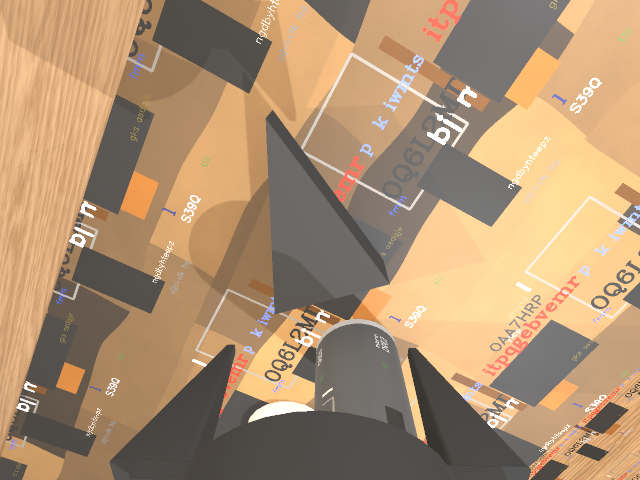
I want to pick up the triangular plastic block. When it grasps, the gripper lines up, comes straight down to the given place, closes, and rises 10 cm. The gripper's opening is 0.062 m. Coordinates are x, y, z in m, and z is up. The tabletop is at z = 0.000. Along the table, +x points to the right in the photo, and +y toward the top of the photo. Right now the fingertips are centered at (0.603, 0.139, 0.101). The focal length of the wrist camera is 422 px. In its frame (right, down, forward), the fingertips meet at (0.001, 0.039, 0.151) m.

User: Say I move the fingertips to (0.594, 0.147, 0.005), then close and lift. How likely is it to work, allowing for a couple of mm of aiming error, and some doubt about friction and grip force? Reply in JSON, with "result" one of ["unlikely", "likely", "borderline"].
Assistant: {"result": "borderline"}

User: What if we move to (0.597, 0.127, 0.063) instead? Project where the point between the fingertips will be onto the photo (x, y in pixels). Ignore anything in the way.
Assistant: (308, 315)

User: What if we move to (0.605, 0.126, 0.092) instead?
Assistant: (325, 360)

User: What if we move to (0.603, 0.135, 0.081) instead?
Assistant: (321, 323)

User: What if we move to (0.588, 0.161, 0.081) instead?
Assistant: (281, 267)

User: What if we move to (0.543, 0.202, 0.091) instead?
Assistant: (133, 170)
